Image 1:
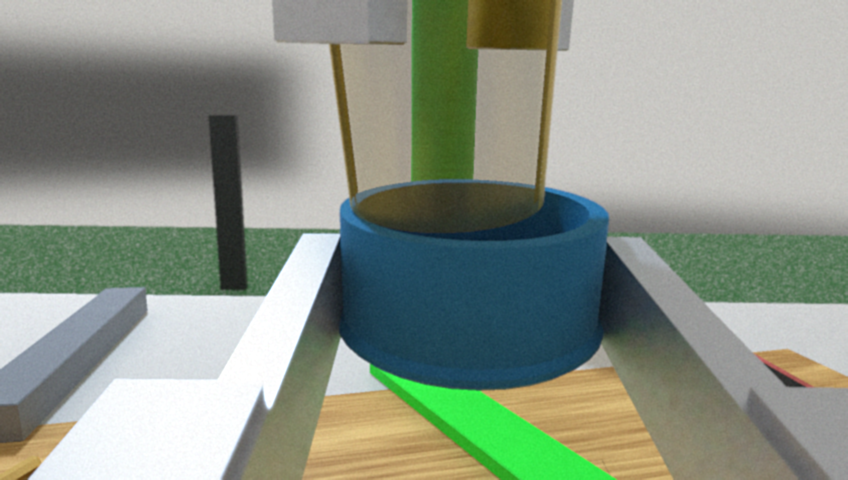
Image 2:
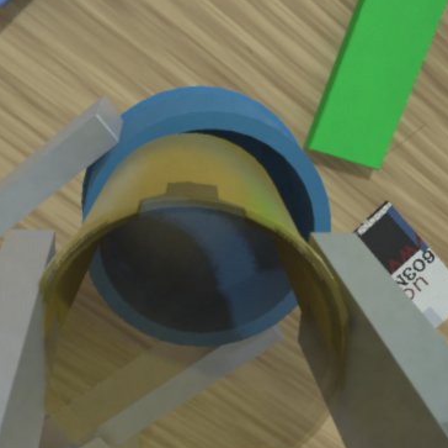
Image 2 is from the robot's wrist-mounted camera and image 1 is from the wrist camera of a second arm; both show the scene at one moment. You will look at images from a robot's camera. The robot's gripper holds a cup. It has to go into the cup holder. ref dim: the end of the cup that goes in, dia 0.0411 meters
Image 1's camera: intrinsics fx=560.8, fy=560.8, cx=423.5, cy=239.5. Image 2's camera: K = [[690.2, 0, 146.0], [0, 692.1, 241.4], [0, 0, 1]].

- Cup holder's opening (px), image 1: [471, 206]
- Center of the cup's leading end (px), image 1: [446, 197]
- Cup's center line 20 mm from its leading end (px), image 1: [444, 103]
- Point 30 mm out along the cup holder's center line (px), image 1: [477, 61]
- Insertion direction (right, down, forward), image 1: [-0.01, 0.95, 0.31]
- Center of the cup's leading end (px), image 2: [188, 223]
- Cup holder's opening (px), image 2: [206, 236]
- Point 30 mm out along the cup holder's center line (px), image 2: [223, 292]
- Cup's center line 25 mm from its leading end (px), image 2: [187, 269]
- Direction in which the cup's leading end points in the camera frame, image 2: [0.07, -0.37, 0.93]
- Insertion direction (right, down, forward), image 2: [-0.02, -0.36, 0.93]
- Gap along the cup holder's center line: 2 mm
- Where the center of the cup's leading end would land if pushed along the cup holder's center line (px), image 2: [188, 220]
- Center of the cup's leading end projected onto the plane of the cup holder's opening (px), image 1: [446, 206]
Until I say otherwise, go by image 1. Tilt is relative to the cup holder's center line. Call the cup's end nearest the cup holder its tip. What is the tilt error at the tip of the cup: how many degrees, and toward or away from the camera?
4.8° away from the camera
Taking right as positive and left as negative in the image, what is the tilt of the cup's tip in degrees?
2.2°
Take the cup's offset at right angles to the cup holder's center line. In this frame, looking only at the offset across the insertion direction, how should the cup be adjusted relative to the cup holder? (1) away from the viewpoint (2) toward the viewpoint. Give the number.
1
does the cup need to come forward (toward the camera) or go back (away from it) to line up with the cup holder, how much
back, 1 mm
